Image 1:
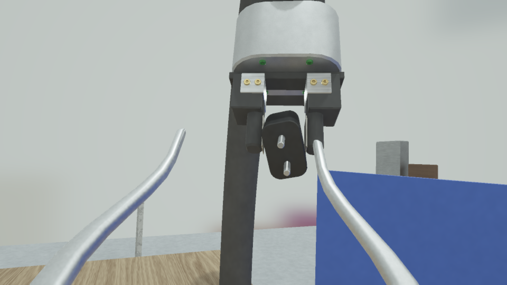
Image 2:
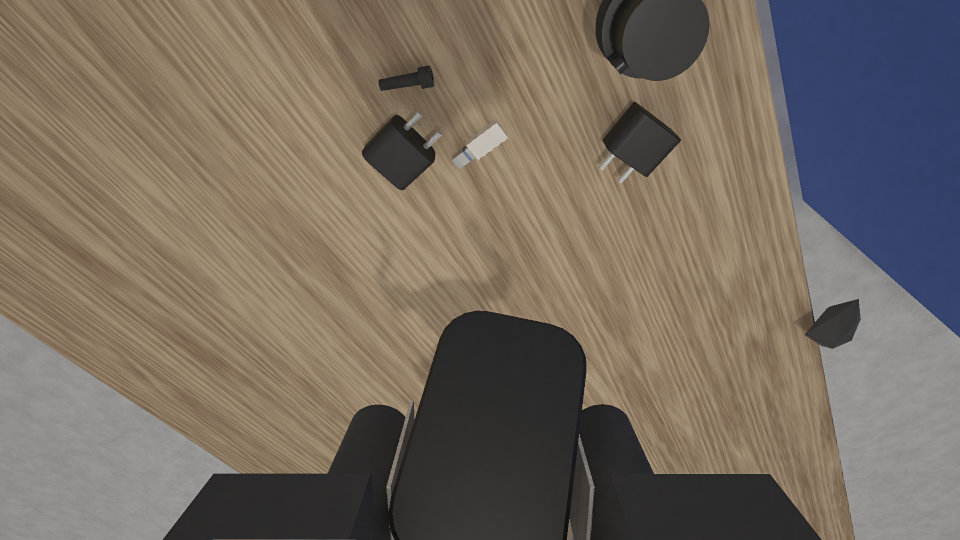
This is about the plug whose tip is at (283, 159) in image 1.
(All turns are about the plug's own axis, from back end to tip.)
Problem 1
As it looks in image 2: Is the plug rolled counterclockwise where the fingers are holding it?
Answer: No

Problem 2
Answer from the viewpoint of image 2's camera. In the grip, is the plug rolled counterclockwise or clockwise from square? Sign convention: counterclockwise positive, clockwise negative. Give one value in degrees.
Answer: -13

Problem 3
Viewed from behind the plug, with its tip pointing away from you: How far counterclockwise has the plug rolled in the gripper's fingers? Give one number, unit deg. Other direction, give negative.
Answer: -13
